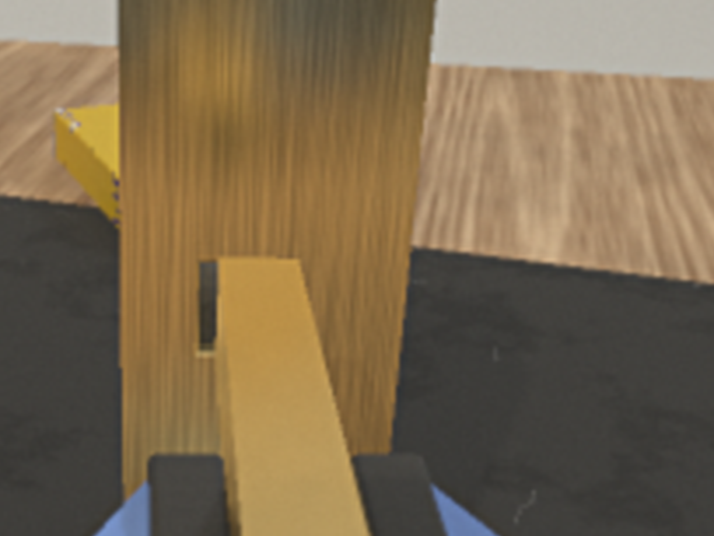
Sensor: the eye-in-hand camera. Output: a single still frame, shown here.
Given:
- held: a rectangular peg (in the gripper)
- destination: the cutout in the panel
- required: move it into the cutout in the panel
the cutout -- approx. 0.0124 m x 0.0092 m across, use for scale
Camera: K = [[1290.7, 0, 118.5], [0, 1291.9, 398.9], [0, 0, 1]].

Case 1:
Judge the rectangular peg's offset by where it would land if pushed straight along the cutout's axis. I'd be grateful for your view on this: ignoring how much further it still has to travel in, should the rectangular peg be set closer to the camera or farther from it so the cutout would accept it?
farther

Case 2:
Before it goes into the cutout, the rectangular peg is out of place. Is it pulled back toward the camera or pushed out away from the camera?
Pulled back

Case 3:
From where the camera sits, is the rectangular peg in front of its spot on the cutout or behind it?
in front

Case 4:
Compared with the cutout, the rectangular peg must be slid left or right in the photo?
Left

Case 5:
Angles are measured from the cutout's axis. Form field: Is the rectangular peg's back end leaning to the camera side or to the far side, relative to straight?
The back end leans 5° to the camera side.

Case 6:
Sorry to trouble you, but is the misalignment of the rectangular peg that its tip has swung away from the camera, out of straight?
Yes

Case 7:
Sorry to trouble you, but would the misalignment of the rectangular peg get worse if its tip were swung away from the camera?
Yes
